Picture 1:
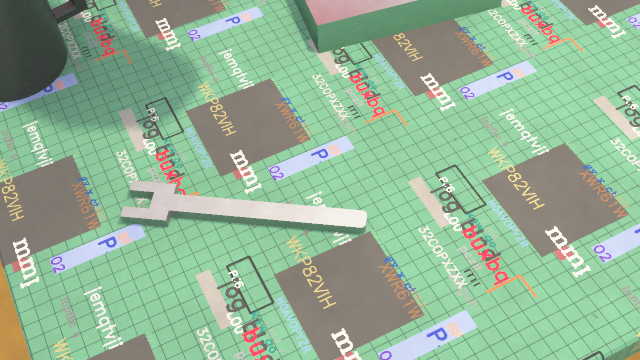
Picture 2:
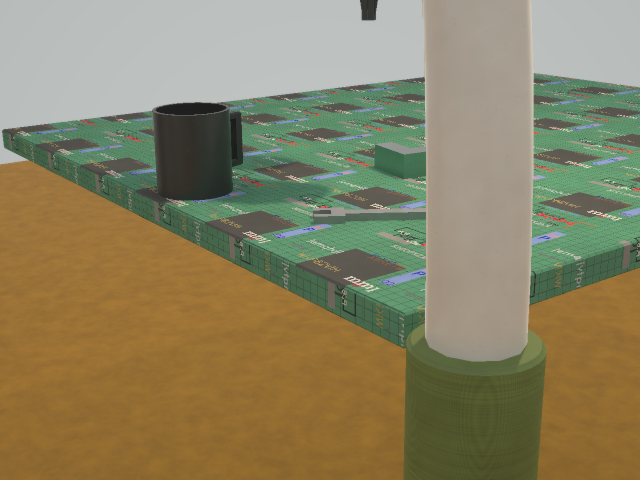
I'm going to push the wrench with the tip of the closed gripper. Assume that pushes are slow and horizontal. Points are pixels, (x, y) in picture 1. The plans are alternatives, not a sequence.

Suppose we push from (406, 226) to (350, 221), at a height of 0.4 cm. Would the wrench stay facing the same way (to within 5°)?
Yes.

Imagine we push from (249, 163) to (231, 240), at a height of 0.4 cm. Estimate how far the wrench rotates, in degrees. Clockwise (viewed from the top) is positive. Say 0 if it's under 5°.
22

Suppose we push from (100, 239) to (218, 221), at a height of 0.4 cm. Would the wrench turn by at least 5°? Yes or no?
No

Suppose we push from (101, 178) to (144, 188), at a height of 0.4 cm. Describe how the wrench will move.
It slides along with almost no turn.
